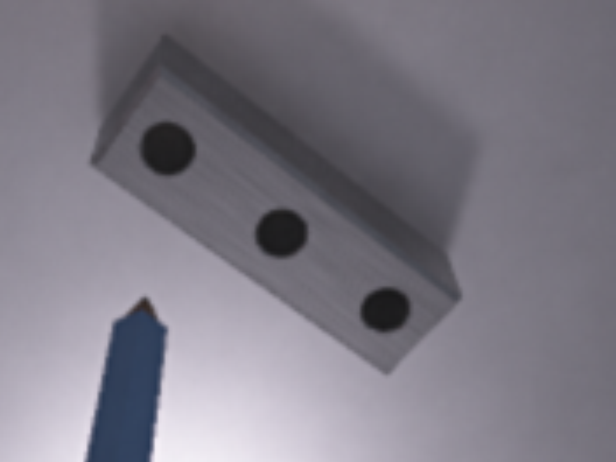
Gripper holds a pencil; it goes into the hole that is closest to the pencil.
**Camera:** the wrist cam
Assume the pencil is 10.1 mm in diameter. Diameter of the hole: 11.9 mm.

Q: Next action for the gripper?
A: It's lined up and straight, so guide it straight in.

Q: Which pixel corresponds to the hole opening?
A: (167, 149)

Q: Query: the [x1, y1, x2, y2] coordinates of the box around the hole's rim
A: [140, 123, 193, 175]

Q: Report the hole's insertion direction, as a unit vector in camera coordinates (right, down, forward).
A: [-0.01, -0.61, 0.79]

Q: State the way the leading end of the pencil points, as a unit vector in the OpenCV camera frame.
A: [0.00, -0.61, 0.79]

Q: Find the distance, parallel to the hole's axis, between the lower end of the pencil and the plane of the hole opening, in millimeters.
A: 73.0 mm

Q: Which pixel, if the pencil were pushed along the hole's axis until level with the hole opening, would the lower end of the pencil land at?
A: (167, 150)

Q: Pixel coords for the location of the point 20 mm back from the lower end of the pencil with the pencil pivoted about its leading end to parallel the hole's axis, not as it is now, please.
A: (137, 356)
